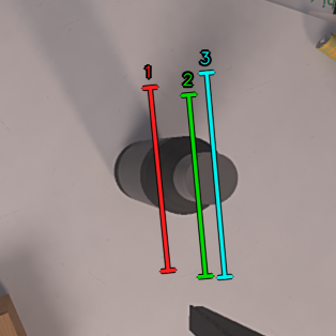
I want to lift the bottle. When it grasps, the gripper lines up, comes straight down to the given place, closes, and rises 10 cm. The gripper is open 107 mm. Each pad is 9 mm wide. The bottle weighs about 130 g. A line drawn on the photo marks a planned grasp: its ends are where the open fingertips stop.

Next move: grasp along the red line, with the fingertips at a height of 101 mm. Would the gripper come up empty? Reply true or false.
true
